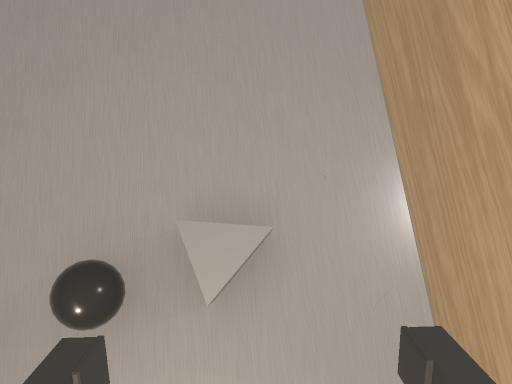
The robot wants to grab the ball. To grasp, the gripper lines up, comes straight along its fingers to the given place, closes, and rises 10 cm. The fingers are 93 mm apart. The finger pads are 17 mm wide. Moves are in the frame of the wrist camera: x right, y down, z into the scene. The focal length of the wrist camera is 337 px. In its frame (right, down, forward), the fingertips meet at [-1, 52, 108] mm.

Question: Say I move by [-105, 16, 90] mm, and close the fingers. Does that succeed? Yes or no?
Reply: No
